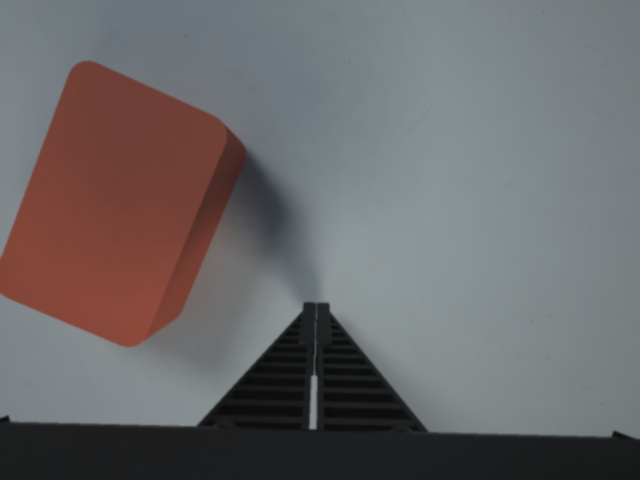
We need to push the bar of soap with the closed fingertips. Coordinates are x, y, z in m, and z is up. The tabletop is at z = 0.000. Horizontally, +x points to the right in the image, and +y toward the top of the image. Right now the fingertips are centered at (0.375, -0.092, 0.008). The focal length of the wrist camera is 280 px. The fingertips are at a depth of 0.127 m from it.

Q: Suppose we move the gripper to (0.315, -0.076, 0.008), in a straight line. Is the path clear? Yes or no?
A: No

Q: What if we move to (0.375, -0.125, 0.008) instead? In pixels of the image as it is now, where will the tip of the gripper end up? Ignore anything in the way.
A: (316, 386)
